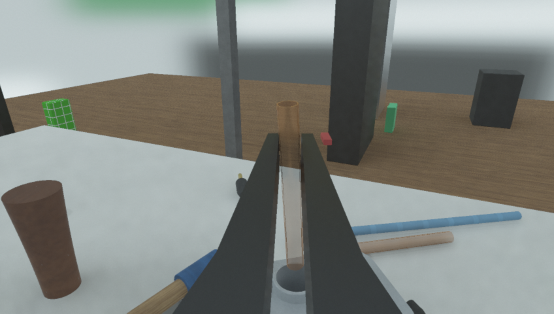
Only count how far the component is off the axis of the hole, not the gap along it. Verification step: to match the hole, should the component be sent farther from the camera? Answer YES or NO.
NO

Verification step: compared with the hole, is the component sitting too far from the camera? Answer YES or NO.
YES

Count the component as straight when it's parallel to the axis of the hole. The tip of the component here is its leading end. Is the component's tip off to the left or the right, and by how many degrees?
The right, 3°

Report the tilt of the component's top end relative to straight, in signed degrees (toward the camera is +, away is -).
+4°
